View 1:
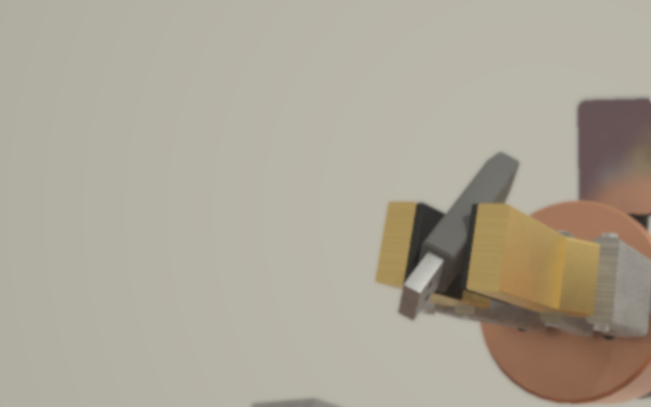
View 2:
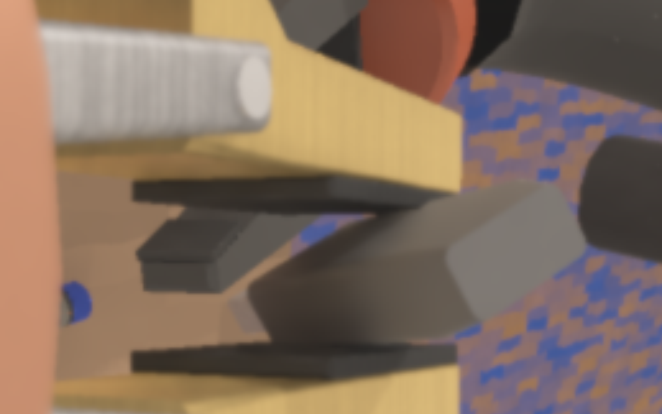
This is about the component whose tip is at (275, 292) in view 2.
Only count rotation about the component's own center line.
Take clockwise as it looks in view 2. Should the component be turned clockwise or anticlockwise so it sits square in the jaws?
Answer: clockwise
